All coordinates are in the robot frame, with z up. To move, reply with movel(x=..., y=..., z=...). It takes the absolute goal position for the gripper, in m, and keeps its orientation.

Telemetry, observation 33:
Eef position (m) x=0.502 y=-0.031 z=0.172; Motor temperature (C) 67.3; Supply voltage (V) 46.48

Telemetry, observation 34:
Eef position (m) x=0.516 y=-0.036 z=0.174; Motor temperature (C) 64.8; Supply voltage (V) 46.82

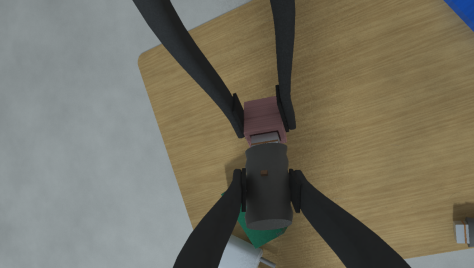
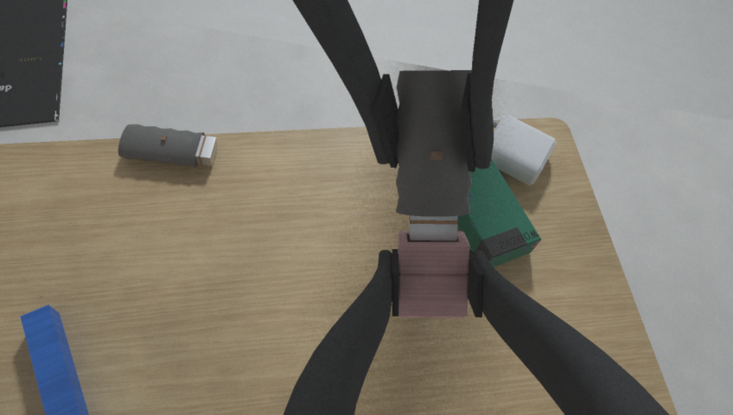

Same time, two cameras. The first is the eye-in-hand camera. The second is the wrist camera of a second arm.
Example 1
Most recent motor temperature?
64.8 C
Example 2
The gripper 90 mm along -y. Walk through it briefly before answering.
Now at x=0.516 y=-0.036 z=0.174
Move by x=0.000 y=-0.090 z=0.000
x: 0.516 + 0.000 = 0.516
y: -0.036 - 0.090 = -0.126
z: 0.174 + 0.000 = 0.174
So: movel(x=0.516, y=-0.126, z=0.174)
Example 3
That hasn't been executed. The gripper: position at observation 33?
x=0.502 y=-0.031 z=0.172
